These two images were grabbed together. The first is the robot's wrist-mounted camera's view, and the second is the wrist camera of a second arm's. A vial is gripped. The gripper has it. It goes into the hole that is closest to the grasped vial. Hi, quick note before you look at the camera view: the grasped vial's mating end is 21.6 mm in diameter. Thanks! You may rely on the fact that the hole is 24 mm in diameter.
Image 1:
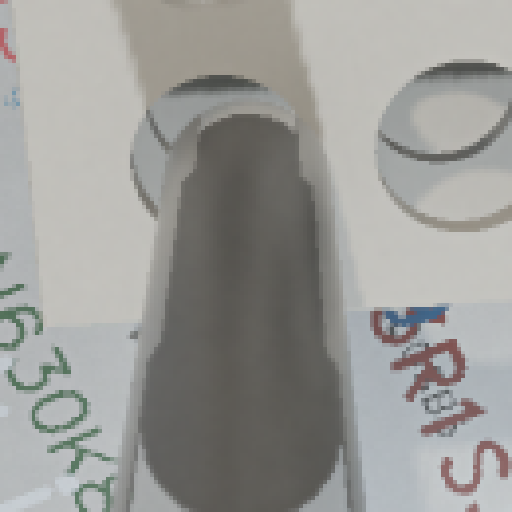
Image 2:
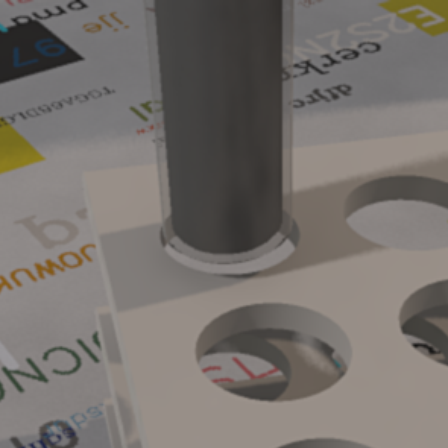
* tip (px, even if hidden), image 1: [247, 175]
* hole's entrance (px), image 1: [220, 161]
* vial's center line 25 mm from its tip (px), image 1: [245, 252]
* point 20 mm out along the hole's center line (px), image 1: [217, 213]
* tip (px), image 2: [227, 230]
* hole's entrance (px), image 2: [229, 233]
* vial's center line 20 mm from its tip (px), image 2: [222, 117]
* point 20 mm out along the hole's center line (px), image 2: [230, 123]
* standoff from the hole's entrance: 3 mm
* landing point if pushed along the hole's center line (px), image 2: [227, 245]
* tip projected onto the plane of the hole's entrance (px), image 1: [247, 168]
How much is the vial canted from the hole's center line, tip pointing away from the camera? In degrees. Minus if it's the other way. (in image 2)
0
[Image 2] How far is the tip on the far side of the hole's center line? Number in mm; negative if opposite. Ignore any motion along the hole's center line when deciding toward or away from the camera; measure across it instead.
-4
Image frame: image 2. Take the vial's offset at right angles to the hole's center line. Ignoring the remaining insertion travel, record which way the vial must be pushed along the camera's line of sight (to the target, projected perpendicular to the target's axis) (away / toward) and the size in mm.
Away, 4 mm
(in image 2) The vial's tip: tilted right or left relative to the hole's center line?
right
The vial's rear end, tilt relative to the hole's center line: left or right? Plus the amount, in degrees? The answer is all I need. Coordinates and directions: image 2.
2° left
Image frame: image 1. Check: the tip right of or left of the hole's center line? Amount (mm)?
4 mm right
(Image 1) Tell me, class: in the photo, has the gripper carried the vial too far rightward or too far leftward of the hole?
It has carried it too far rightward.
